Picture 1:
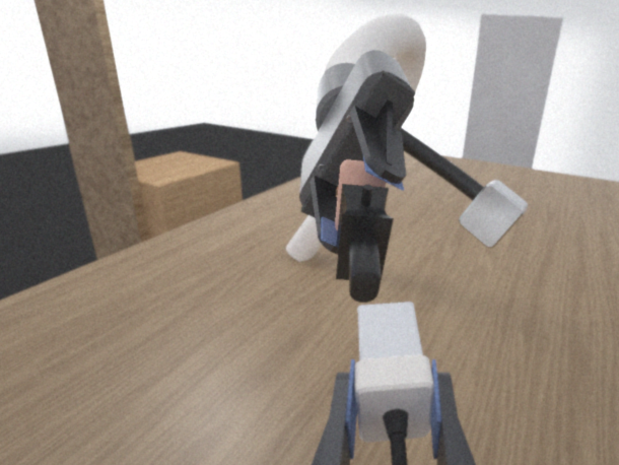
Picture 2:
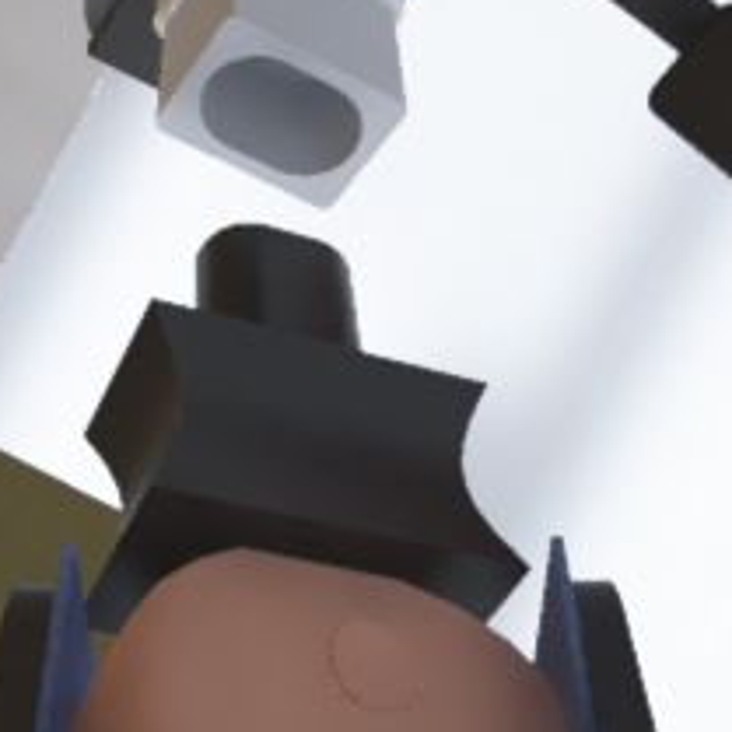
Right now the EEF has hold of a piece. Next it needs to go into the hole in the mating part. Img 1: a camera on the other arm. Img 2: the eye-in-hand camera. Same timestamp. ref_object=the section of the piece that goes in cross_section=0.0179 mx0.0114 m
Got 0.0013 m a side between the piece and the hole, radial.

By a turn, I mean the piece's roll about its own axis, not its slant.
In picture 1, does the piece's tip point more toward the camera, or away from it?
Toward
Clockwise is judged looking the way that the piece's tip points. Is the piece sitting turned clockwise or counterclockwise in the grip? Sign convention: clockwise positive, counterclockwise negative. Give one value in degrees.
24.2
